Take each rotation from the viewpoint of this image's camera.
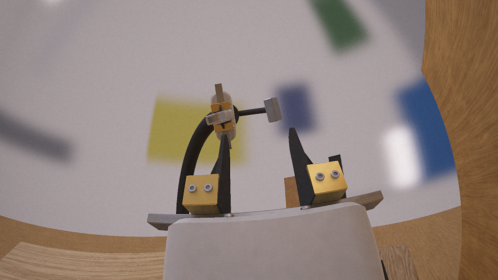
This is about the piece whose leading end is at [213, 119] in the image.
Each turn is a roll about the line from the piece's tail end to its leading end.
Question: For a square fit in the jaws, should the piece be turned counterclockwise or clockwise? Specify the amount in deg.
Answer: Clockwise, 9.3 degrees
